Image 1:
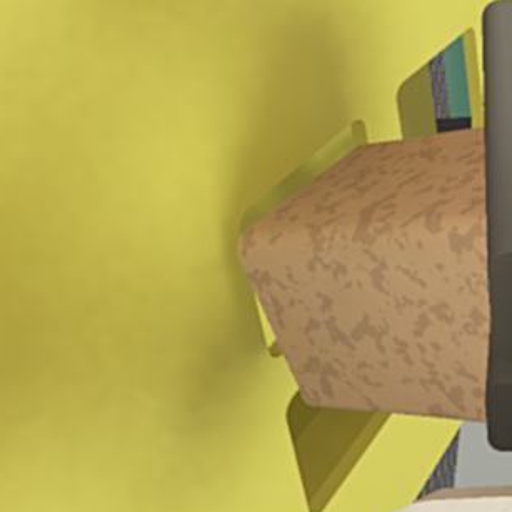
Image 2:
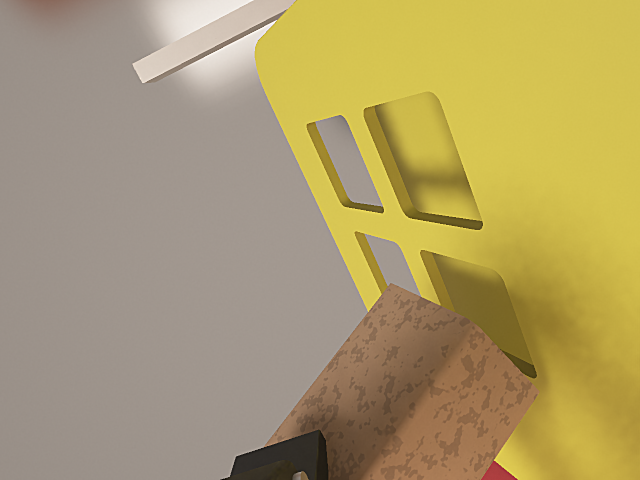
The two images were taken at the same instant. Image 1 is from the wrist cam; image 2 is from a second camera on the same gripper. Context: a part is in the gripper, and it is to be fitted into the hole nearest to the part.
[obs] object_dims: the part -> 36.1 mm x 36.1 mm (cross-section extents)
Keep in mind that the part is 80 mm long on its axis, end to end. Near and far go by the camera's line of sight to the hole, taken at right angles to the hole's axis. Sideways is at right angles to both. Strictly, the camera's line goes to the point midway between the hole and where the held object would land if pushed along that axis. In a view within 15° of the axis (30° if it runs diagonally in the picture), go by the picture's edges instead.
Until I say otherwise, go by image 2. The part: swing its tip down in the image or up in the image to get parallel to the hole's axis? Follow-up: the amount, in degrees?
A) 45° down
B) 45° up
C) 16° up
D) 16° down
D
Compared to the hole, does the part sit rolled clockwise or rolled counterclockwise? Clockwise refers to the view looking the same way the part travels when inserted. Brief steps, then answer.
Across its tip, its midline runs from (420, 314) to (511, 361)
Matched to the hole, that would run from (422, 315) to (509, 358)
So it's rolled about 3° clockwise
So: clockwise
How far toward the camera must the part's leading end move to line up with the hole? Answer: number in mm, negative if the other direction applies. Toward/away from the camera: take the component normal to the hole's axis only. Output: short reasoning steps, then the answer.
Image 2: tip at (460, 334), hole at (473, 309)
Image 1: tip at (341, 265), hole at (320, 232)
Let g be the gap along the axis, d the offset away from image 2's camera, and s the offset downward in image 2
s ≈ 3.4 mm
In image 2 it looks 7.2 mm out along the axis: 0.9 g + 0.44 d - 0.01 s = 7.2
In image 1 it looks 4.4 mm across the axis (down is positive): -1.0 d - 0.06 s = 4.4
Solving: g = 10.3 mm, d = -4.6 mm
So: -4.6
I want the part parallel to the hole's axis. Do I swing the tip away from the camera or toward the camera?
away
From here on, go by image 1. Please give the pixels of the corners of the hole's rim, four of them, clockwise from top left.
(236, 217), (363, 113), (385, 244), (272, 365)
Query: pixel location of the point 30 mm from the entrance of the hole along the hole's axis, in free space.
(440, 271)
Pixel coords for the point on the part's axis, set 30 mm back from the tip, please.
(455, 260)
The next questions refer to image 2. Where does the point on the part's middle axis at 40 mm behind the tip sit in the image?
(373, 454)
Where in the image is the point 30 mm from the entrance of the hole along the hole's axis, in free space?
(394, 366)
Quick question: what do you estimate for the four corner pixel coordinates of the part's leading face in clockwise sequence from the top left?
(386, 280), (473, 320), (544, 396), (450, 344)
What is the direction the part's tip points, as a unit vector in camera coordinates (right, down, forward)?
[0.63, -0.76, 0.16]
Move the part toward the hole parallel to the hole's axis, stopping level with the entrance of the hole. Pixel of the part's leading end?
(486, 314)
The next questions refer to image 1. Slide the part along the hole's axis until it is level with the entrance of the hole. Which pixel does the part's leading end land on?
(301, 251)
